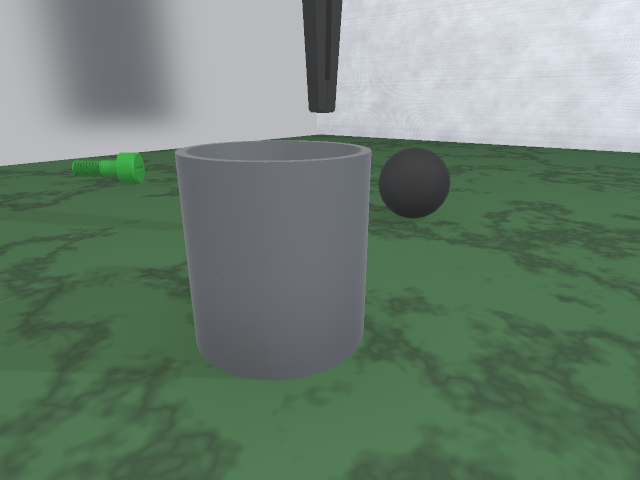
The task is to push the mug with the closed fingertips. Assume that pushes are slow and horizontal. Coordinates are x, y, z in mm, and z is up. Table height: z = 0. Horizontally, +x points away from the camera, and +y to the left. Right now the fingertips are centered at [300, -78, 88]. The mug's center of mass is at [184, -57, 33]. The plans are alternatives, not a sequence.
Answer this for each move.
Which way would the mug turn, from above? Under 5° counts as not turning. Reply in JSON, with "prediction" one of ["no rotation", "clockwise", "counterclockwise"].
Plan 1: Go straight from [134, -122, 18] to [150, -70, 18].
{"prediction": "clockwise"}
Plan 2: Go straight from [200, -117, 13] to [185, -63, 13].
{"prediction": "no rotation"}
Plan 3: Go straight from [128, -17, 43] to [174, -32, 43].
{"prediction": "clockwise"}
